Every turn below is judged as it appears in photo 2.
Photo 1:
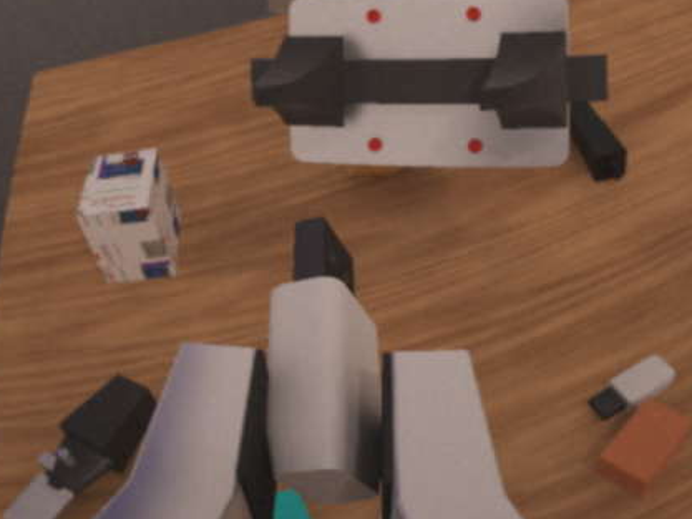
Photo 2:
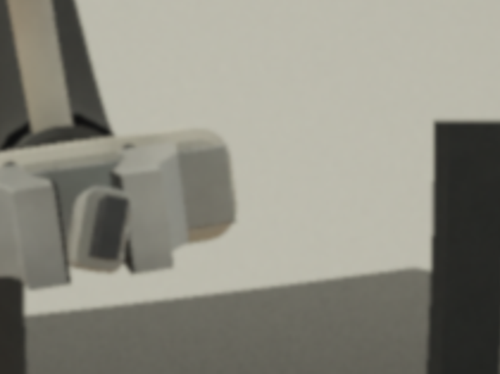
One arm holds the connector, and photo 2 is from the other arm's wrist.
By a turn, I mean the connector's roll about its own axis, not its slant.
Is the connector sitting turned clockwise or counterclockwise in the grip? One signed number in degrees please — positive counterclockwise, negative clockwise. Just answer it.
-19

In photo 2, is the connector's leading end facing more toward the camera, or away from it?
Toward
